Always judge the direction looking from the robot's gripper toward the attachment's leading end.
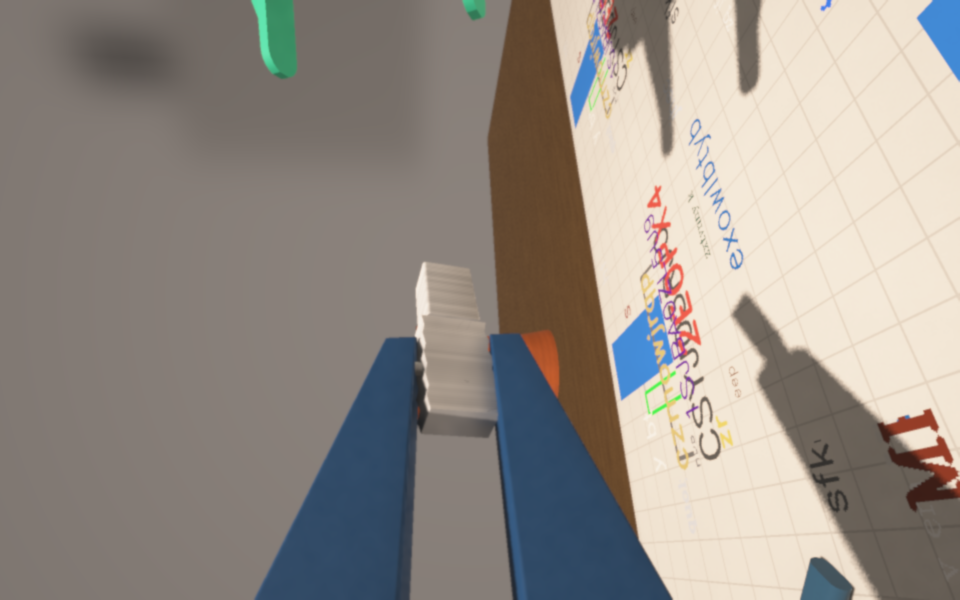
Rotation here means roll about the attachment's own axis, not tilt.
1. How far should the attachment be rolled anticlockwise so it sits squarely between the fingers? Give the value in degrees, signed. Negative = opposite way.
16
